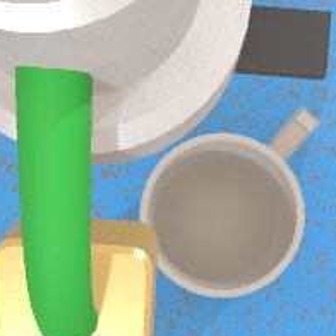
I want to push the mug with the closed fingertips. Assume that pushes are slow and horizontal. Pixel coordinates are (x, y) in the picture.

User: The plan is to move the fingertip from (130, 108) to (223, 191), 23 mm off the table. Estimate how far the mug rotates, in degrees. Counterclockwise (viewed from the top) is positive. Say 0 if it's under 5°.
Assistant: -19
